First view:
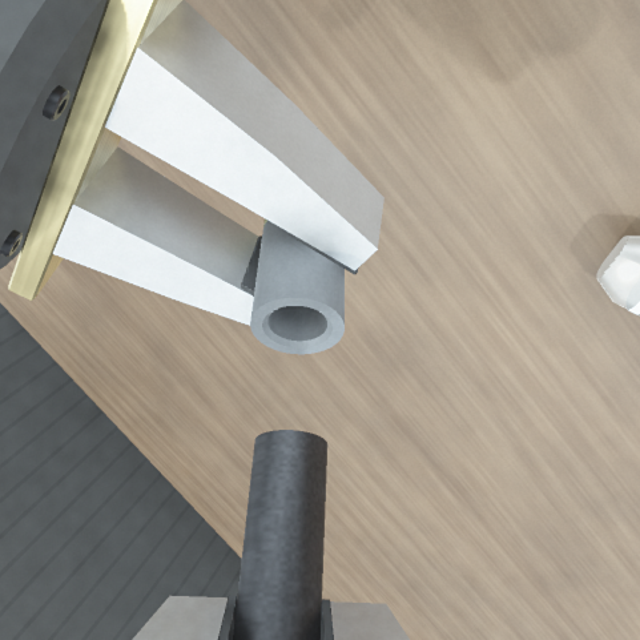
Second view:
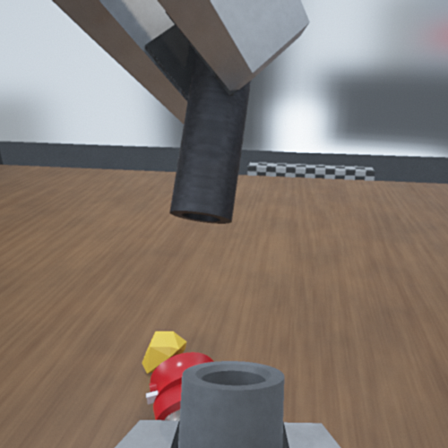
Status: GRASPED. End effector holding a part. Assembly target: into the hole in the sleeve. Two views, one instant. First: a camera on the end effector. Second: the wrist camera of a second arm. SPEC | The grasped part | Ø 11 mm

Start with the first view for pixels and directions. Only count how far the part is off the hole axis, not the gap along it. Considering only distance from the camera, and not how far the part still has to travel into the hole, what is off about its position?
It is too close to the camera
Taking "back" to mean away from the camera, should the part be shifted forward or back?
back
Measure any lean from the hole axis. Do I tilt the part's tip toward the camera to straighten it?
No.
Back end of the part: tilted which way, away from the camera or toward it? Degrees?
Away from the camera, 5.7°
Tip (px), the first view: (291, 443)
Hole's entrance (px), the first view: (297, 327)
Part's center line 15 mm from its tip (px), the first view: (283, 549)
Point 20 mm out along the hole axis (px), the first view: (290, 422)
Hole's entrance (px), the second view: (233, 373)
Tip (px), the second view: (201, 217)
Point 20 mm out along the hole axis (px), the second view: (238, 261)
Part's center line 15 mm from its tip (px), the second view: (213, 137)
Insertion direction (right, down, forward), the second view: [-0.04, 0.99, -0.11]
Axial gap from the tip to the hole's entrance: 27 mm
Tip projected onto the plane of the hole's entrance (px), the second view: (192, 378)
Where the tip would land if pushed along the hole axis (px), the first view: (300, 302)
